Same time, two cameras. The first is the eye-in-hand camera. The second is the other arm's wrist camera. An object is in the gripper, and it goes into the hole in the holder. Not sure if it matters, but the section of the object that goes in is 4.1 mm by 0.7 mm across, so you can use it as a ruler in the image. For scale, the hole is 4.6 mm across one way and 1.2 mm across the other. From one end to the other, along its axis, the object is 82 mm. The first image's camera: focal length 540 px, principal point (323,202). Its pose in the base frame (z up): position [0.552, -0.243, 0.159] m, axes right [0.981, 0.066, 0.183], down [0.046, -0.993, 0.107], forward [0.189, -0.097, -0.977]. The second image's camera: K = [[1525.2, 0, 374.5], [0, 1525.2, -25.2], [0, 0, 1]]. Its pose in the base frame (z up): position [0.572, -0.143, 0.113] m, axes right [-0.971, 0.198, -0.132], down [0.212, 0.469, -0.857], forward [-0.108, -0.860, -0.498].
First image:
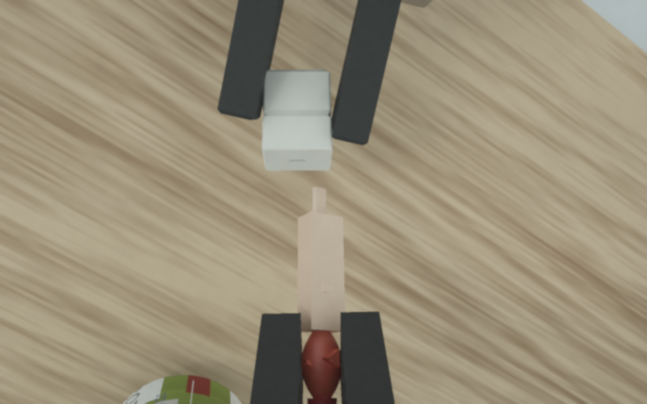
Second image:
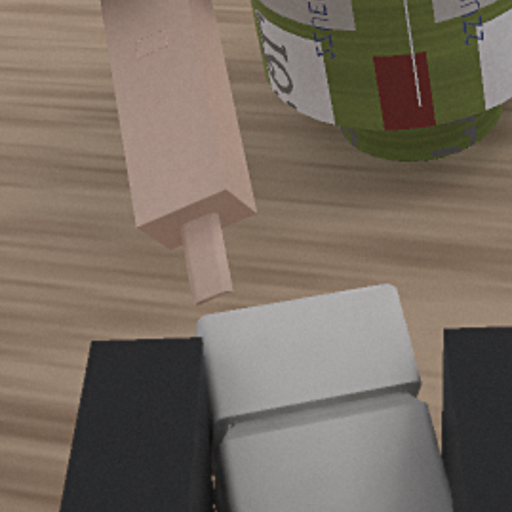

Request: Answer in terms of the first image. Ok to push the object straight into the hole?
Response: Not yet. Turn the object 29.9° counterclockwise, as seen from its rear end. Shift the object 5.8 mm left and 4.0 mm closer to the camera. Then push it straight in.
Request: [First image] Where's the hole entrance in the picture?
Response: (297,160)
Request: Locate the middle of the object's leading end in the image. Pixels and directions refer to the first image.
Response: (320,188)
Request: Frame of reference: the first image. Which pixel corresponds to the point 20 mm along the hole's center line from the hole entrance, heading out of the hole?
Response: (297,234)
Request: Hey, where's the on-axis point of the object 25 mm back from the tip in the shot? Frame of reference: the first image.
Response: (321,282)
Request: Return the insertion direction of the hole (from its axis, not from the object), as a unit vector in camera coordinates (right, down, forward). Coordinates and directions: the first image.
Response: [-0.02, -0.94, 0.33]
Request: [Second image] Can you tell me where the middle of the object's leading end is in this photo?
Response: (211,298)
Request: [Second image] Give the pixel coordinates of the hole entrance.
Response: (291,331)
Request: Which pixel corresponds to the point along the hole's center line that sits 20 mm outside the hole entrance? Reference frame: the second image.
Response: (248,137)
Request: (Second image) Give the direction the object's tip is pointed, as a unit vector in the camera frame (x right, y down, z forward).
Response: [0.23, 0.79, -0.57]
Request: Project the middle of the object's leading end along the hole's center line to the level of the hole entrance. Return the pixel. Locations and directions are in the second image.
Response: (224,360)
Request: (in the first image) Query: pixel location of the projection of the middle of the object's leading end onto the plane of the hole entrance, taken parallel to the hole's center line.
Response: (319,166)
